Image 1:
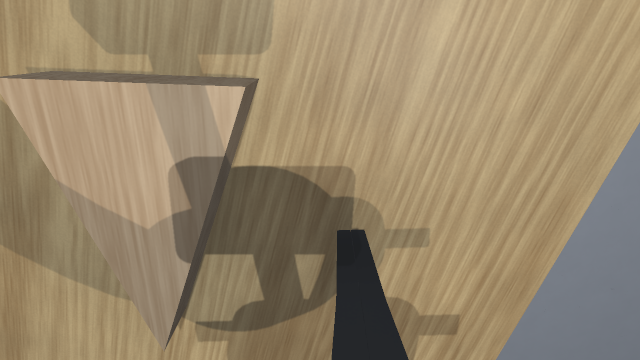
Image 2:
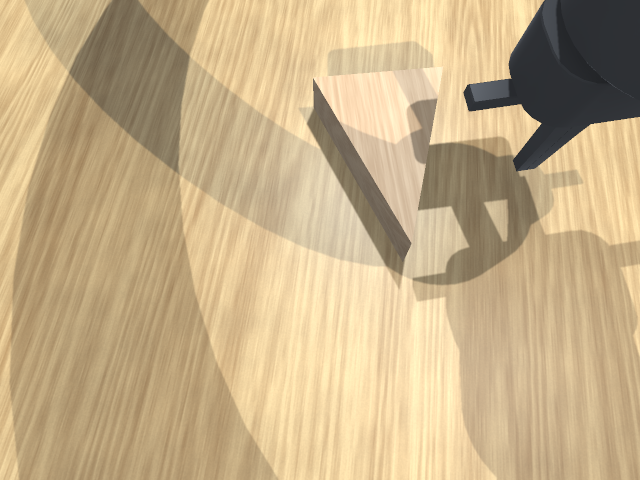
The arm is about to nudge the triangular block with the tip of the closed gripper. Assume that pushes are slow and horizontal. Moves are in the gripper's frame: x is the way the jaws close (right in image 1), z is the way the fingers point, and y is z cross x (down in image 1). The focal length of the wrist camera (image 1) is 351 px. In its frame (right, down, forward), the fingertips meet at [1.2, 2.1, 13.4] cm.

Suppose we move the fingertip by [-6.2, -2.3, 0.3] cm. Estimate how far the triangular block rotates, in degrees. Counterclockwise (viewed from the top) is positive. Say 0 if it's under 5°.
0

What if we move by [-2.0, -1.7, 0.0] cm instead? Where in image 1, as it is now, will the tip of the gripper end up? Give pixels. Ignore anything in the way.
[294, 198]

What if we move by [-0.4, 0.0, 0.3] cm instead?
[338, 230]

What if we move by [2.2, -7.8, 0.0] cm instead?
[432, 5]
